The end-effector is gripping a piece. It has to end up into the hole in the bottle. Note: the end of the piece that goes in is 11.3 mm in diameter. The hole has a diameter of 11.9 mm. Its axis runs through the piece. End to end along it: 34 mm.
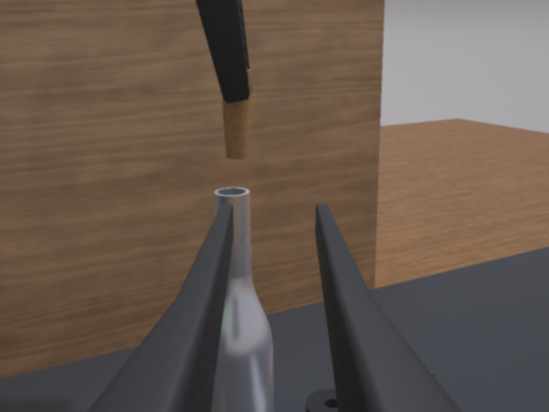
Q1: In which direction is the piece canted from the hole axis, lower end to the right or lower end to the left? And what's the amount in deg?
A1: left, 1 deg
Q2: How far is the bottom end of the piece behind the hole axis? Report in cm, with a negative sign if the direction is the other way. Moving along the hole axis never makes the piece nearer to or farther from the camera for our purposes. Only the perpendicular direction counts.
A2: -0.1
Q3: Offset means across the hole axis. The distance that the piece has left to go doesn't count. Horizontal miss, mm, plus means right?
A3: 3 mm
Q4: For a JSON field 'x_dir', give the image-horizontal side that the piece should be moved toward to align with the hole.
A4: left
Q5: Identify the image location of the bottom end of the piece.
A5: x=237, y=157
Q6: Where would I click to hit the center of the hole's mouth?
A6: x=231, y=191
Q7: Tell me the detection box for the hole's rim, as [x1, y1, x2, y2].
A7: [217, 188, 246, 195]
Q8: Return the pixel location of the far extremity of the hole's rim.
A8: x=231, y=188
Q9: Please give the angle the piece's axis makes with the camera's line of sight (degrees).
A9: 79 deg
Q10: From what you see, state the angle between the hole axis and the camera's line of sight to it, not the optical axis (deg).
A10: 76 deg
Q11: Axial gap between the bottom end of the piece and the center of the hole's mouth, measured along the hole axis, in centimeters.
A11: 1.4 cm
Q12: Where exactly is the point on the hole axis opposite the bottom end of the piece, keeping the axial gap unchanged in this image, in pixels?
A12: x=230, y=157
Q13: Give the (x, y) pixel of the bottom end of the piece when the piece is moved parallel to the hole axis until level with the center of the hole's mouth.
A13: x=238, y=192
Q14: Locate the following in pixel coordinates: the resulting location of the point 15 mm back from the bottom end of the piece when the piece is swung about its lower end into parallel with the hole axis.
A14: x=236, y=120
